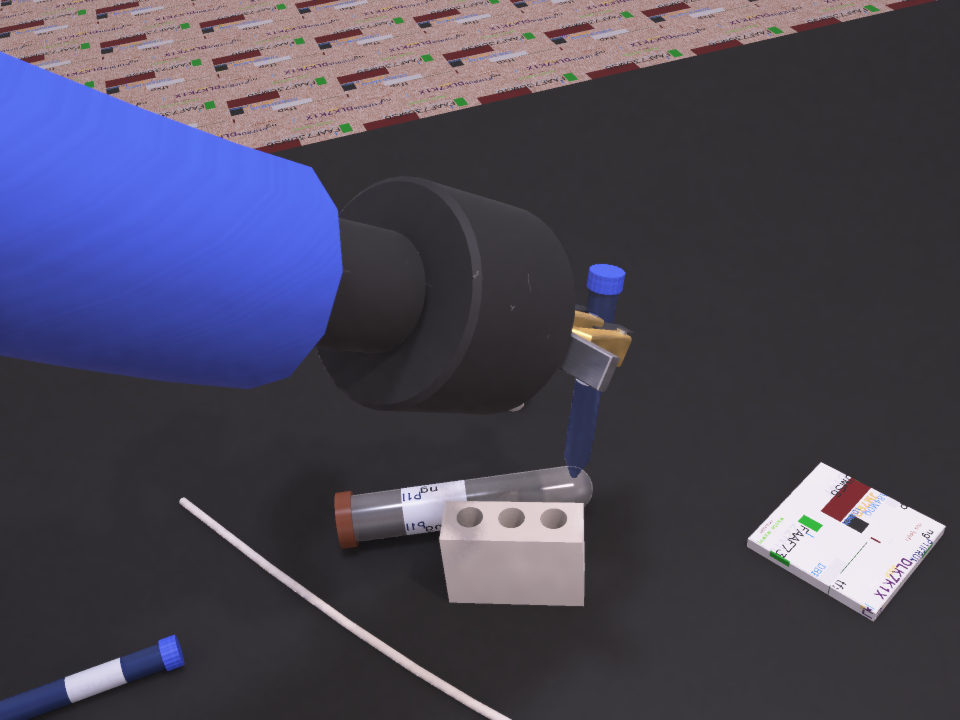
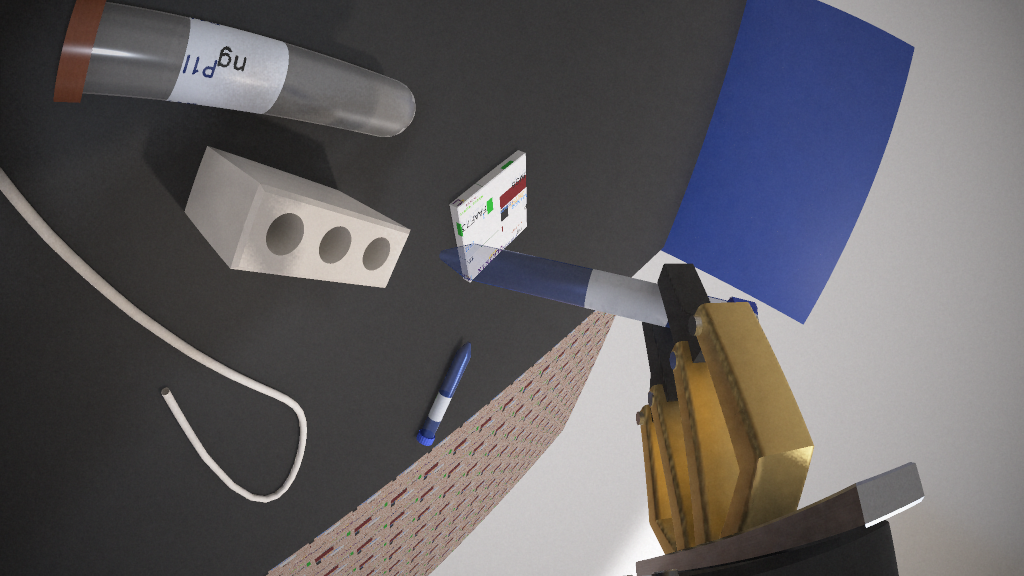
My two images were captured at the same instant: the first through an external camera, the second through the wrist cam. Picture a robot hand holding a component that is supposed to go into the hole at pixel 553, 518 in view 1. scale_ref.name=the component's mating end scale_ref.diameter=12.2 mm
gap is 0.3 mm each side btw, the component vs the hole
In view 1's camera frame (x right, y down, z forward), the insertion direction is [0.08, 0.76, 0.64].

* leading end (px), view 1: [573, 476]
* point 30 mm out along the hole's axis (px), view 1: [551, 474]
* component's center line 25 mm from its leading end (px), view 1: [581, 430]
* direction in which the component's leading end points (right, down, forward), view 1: [-0.10, 0.89, 0.45]
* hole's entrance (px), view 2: [376, 254]
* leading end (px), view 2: [441, 254]
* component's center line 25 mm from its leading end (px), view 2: [510, 270]
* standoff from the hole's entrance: 19 mm
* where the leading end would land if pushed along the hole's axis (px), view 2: [404, 233]
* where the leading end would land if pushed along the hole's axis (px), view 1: [574, 503]
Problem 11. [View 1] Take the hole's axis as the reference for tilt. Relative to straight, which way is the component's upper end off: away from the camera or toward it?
Its upper end is off away from the camera.
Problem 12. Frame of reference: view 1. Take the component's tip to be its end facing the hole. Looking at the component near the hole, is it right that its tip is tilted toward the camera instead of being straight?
Yes
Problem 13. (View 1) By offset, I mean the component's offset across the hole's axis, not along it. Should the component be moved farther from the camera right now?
No
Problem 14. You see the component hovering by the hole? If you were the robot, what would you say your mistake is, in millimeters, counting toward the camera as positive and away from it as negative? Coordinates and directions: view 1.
-9 mm
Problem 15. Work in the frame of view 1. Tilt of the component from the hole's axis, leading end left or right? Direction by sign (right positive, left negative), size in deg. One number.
-10
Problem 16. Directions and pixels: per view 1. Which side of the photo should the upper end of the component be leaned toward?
The left.
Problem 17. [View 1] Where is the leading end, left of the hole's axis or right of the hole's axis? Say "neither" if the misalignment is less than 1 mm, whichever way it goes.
right
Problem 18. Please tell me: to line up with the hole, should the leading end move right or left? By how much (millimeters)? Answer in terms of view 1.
10 mm left
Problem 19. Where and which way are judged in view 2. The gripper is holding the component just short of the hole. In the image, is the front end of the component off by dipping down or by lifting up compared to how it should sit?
down
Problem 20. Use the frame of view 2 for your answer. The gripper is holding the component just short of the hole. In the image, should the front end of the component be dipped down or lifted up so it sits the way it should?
up
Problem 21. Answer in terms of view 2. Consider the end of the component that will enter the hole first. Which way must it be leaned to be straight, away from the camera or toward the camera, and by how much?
Away from the camera, 6°
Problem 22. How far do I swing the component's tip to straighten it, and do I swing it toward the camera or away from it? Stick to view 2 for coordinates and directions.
6°, away from the camera
